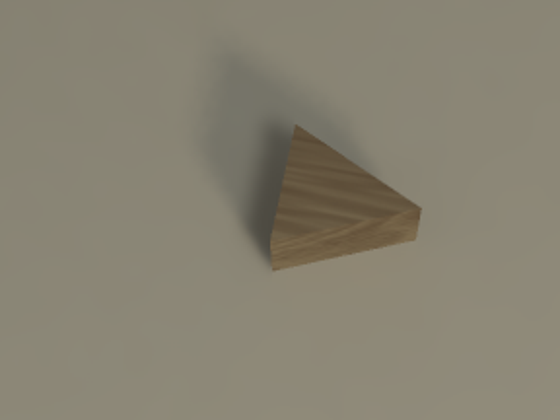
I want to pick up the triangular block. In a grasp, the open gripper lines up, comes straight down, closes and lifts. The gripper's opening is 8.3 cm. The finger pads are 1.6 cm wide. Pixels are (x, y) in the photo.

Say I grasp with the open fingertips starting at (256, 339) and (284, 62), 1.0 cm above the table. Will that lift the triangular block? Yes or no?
Yes
